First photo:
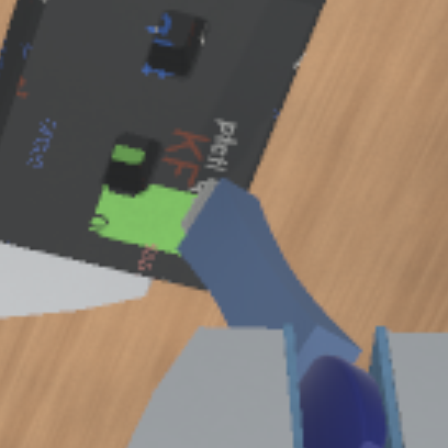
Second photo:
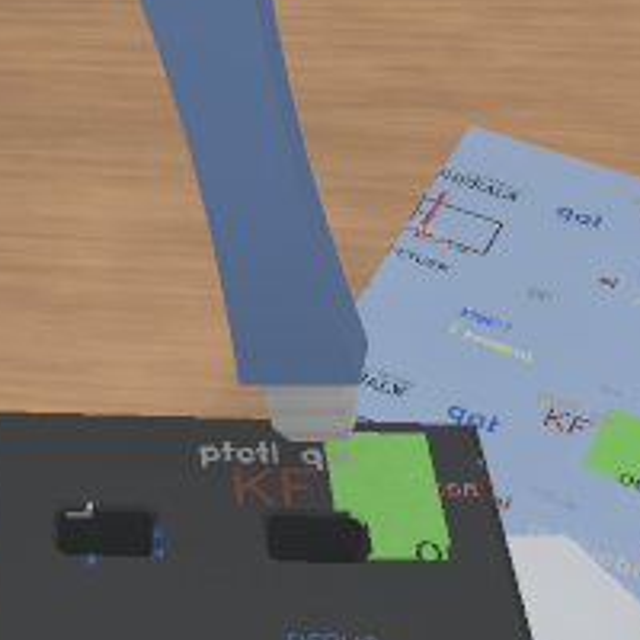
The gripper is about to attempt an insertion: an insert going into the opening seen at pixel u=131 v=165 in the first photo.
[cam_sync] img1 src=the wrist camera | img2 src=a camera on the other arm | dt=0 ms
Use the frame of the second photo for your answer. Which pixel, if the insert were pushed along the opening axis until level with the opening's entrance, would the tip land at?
(317, 455)

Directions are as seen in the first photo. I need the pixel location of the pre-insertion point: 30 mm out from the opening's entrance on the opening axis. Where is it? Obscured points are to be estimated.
(146, 349)

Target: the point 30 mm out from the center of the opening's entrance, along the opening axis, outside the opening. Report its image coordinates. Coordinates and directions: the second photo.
(368, 168)

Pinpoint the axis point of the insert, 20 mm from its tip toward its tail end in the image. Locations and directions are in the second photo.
(262, 205)

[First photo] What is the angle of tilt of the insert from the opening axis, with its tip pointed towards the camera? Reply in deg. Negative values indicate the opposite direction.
-15

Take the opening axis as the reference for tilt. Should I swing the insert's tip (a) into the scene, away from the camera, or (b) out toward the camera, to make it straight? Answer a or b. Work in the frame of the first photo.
b

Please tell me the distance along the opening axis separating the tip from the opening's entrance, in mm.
2

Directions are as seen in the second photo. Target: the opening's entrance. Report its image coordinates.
(316, 535)

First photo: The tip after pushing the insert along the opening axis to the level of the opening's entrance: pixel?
(204, 191)

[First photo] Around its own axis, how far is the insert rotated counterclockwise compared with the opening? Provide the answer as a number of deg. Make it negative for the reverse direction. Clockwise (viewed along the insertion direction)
-16

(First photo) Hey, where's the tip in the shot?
(206, 204)

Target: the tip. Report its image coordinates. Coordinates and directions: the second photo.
(321, 429)

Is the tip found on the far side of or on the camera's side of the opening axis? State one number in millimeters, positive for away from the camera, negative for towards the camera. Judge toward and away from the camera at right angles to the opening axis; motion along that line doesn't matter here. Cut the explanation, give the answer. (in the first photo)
4

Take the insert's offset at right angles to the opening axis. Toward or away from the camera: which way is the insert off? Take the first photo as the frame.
Away from the camera

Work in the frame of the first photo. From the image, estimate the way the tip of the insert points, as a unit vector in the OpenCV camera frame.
[-0.13, -0.20, 0.97]

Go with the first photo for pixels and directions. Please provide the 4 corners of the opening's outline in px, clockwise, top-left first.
(121, 133), (162, 144), (142, 197), (101, 187)

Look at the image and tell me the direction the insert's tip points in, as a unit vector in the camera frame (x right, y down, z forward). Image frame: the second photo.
[0.29, 0.80, 0.53]

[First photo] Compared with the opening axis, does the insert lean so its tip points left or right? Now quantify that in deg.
7° left

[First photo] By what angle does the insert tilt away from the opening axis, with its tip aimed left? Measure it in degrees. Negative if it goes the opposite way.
7

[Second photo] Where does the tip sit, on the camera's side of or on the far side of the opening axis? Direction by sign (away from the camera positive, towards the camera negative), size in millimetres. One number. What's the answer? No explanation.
8

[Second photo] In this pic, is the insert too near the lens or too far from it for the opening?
Too far
